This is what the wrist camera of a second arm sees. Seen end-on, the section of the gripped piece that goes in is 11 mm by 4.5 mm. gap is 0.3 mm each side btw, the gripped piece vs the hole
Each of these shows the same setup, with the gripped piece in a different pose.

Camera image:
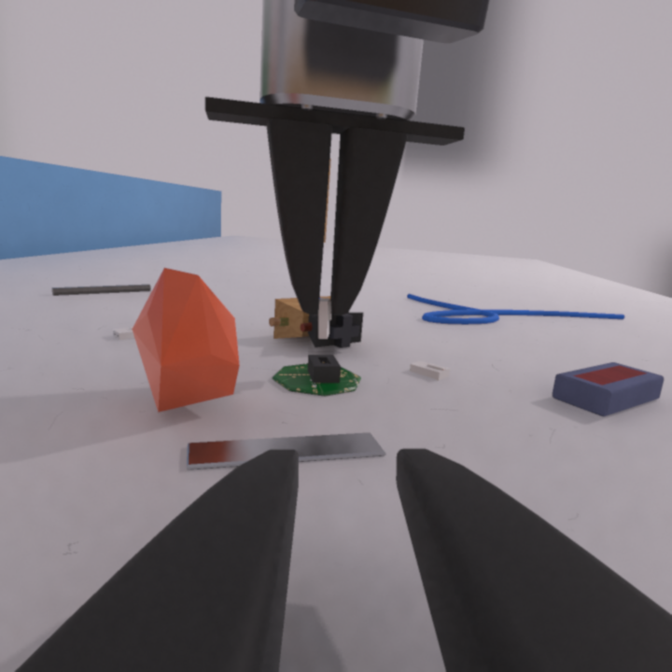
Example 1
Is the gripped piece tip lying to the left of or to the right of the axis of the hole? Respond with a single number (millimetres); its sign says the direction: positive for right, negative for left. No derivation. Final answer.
-1.0
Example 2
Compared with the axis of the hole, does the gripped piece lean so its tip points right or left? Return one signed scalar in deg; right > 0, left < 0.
4
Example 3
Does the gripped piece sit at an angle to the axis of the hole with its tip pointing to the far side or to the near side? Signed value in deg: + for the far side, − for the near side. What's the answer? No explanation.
-1
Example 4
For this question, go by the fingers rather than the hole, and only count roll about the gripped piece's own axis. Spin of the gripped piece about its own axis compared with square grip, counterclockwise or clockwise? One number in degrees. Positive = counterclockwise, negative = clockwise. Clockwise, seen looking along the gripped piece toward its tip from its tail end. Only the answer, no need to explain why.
-15

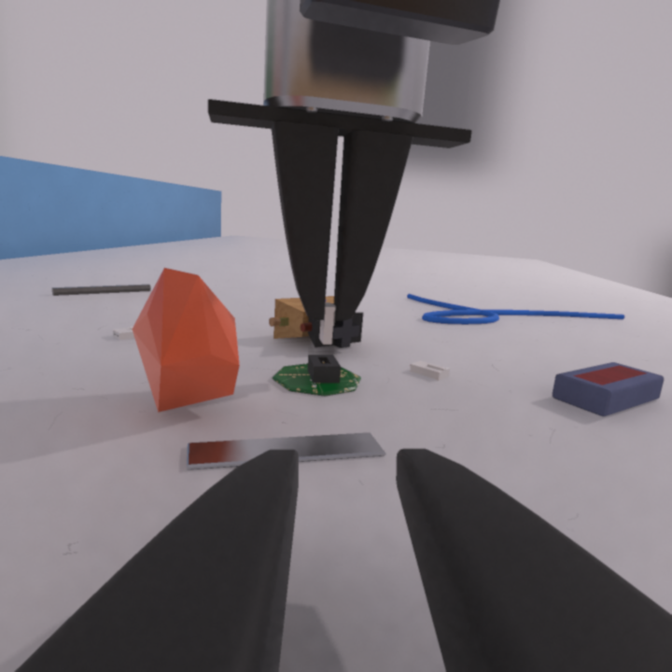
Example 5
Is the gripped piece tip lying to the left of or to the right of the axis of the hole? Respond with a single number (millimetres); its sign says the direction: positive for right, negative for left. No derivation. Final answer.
0.0
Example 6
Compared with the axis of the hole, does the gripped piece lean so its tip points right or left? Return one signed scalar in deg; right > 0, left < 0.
0
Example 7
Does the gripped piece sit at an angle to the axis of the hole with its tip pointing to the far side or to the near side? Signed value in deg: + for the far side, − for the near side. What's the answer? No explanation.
0
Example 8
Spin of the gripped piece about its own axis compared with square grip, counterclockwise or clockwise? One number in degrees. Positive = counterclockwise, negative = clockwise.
0

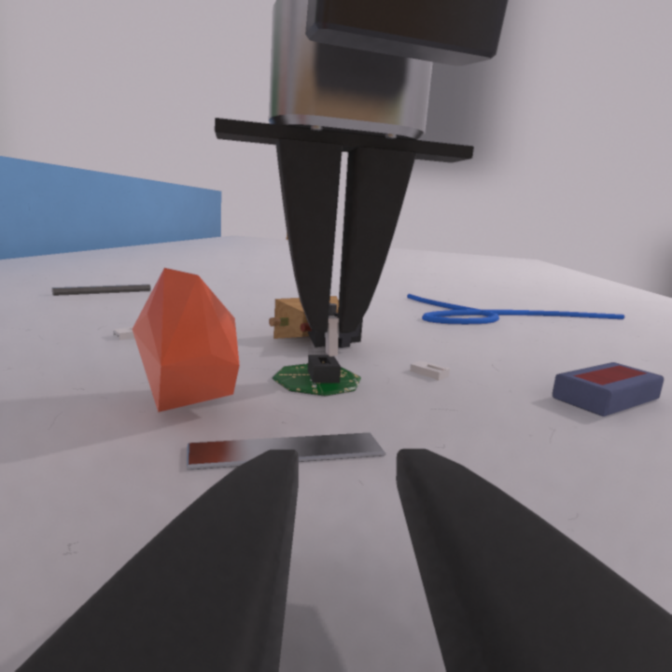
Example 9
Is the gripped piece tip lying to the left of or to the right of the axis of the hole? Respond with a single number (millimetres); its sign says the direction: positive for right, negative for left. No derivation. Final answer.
3.8
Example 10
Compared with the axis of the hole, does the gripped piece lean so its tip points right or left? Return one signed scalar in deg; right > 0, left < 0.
5
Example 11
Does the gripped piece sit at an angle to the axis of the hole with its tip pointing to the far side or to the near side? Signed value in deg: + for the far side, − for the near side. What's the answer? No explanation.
-5
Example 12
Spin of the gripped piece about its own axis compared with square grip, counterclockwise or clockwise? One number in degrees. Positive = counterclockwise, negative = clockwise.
0

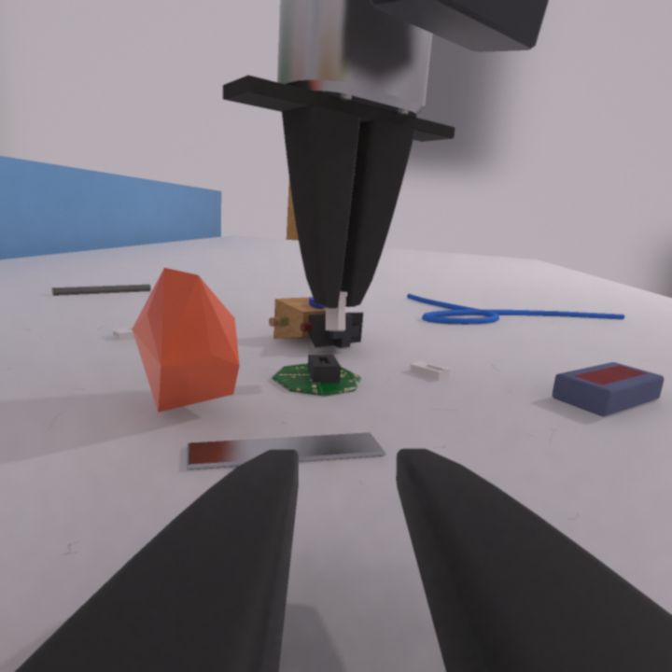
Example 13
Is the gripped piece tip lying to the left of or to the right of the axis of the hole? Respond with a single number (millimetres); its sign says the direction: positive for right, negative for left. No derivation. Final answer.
4.7
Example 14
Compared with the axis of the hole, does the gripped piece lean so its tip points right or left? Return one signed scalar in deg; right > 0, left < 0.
3
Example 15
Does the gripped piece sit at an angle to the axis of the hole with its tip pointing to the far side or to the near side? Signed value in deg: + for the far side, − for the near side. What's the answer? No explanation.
-14
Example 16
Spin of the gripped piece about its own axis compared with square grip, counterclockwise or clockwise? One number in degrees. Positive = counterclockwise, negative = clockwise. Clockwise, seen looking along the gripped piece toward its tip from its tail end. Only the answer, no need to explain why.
1
